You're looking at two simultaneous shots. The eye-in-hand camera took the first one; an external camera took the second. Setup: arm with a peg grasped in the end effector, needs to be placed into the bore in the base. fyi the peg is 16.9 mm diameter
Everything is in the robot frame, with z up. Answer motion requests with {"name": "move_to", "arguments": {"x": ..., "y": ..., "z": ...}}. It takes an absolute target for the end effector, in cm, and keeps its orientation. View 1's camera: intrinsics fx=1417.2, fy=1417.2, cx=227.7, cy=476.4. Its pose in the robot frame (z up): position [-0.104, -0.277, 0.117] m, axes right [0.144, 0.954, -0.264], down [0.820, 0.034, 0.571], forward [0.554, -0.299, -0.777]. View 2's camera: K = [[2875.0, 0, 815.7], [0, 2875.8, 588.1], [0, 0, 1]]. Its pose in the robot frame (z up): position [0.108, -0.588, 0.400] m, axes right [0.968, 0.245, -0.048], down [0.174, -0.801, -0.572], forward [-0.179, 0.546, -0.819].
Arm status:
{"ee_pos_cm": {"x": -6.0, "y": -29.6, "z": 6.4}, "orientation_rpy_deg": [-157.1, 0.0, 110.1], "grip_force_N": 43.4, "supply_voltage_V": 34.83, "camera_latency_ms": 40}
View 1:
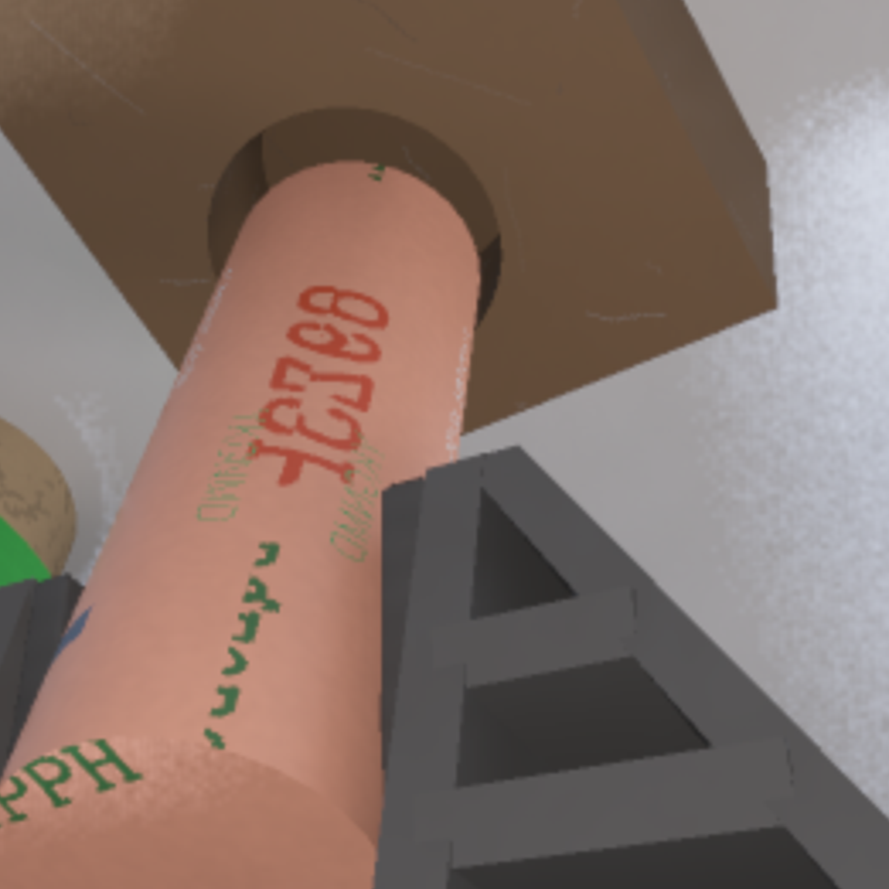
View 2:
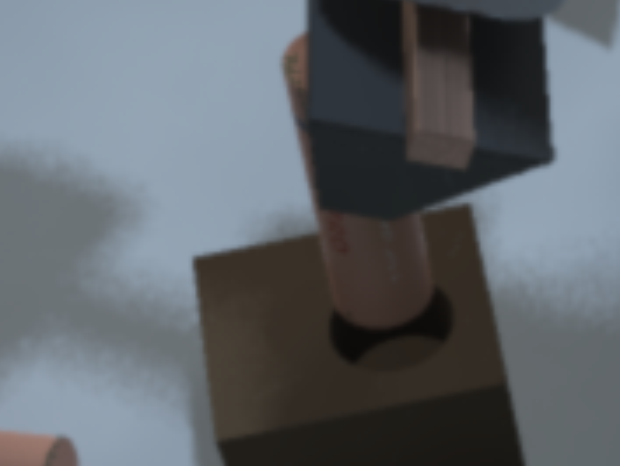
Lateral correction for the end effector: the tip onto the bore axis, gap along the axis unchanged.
{"name": "move_to", "arguments": {"x": -5.9, "y": -29.8, "z": 6.4}}
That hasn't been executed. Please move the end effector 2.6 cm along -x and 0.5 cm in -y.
{"name": "move_to", "arguments": {"x": -8.6, "y": -30.1, "z": 6.4}}
